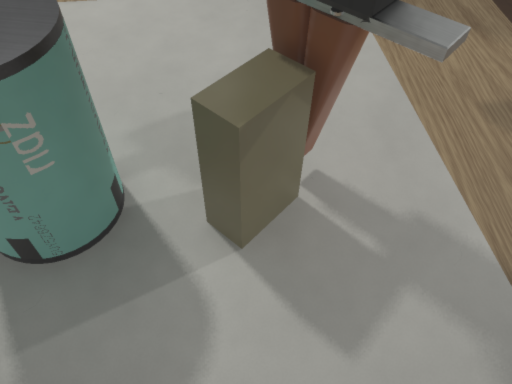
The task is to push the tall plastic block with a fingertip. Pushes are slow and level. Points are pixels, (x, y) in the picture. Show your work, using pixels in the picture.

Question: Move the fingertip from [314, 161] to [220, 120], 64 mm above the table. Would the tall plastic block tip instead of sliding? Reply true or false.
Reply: Center of mass: [254, 156]
The push is 64 mm up, and the edge of the base is 13 mm past the center of mass.
Tipping takes table friction over about 0.2, and most tables have more.
Answer: true
